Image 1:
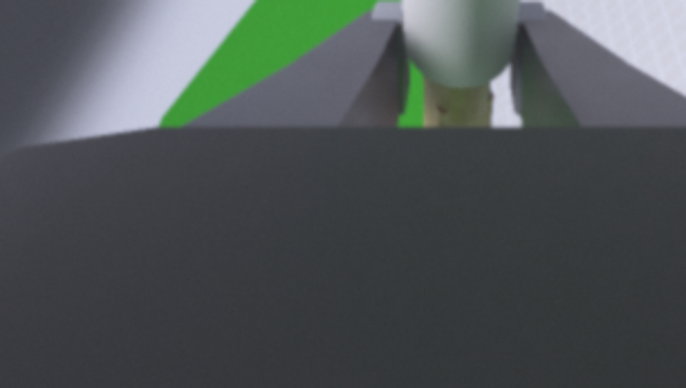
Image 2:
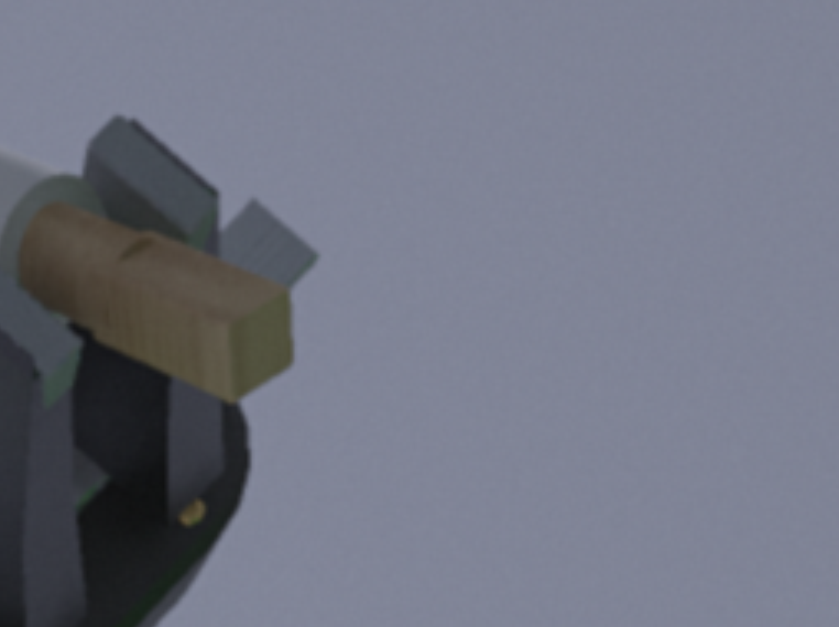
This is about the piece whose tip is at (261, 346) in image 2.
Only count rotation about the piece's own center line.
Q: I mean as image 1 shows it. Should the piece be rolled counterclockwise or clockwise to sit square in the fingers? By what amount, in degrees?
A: clockwise, 19°

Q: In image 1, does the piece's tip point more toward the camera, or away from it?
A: away

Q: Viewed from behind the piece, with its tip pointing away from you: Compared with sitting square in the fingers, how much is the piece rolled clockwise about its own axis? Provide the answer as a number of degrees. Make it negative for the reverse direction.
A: -19

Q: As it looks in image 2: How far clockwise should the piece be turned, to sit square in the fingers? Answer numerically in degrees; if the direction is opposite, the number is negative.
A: -19
